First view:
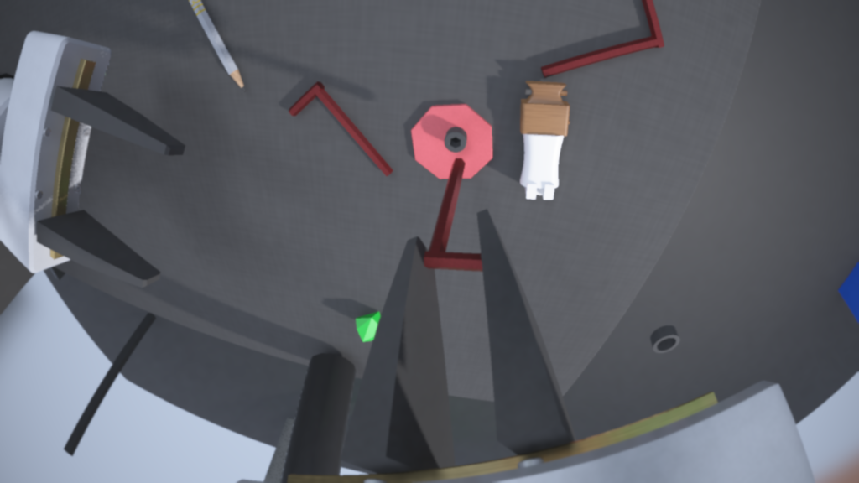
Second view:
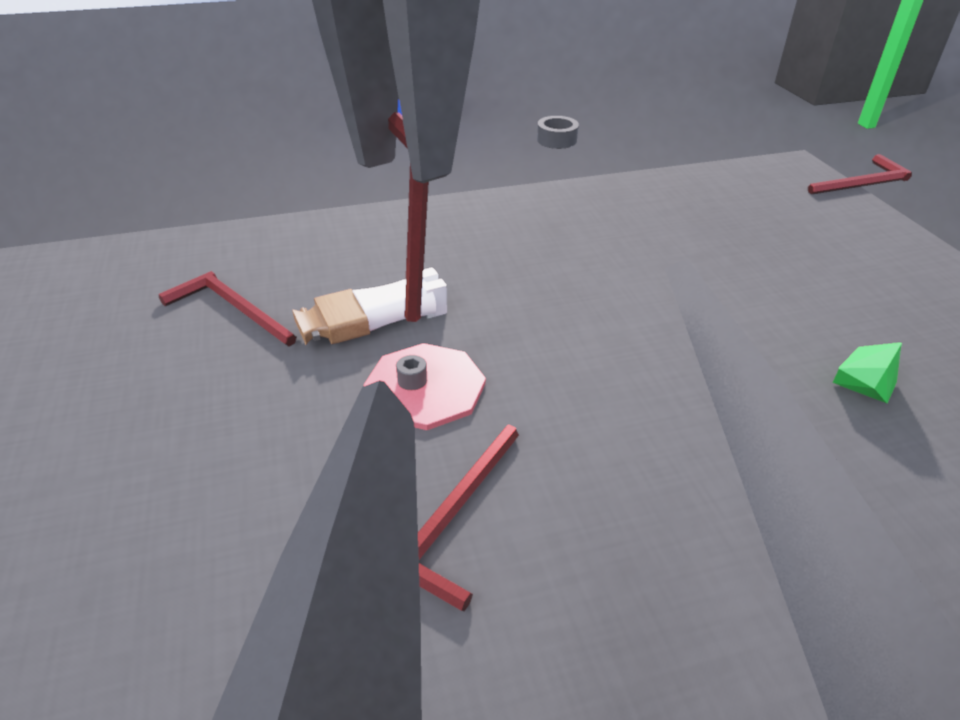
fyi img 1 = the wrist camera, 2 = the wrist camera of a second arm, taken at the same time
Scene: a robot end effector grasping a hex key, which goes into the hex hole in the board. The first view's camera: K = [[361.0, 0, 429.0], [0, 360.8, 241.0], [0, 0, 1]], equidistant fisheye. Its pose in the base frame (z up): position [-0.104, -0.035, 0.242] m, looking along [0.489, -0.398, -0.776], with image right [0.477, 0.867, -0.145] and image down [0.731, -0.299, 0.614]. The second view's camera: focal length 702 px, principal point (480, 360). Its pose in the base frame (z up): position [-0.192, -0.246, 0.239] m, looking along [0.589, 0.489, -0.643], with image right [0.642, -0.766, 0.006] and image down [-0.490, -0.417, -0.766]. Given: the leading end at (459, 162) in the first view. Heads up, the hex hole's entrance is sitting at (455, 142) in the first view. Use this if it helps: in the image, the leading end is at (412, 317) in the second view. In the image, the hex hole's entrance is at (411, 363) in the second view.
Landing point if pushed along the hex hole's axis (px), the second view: (415, 356)
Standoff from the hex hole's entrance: 20 mm
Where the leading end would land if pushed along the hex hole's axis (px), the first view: (461, 147)
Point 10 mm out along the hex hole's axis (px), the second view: (409, 344)
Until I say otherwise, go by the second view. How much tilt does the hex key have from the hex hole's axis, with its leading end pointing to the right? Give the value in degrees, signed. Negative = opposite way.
-5
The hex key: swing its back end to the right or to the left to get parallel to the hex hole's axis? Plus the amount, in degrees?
5 degrees left
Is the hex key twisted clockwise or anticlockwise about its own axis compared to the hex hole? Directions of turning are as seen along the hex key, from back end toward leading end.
Clockwise
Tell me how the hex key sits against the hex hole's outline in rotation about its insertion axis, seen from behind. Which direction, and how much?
Clockwise, 23 degrees
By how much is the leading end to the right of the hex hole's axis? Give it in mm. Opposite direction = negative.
2
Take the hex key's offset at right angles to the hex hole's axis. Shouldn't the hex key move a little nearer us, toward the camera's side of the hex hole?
Yes
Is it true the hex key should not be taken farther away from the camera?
Yes
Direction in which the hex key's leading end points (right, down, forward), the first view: [0.19, -0.67, 0.72]
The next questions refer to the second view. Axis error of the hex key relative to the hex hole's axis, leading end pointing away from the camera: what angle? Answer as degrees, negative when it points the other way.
1
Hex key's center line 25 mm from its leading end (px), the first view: (452, 189)
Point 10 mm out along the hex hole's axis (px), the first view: (453, 149)
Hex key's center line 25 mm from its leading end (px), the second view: (415, 265)
